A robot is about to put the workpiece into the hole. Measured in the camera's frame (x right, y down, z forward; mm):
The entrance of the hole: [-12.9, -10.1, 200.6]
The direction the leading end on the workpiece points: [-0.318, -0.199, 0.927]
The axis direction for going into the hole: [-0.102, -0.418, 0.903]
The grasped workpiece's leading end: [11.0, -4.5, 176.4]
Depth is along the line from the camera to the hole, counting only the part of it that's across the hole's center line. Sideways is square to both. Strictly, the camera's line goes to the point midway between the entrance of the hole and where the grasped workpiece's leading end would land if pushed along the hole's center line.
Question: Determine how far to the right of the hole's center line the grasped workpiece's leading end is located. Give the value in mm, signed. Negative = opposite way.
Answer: 21.8
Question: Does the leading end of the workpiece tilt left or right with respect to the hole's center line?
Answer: left
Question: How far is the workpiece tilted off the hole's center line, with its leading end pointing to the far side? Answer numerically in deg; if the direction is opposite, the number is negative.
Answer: 9
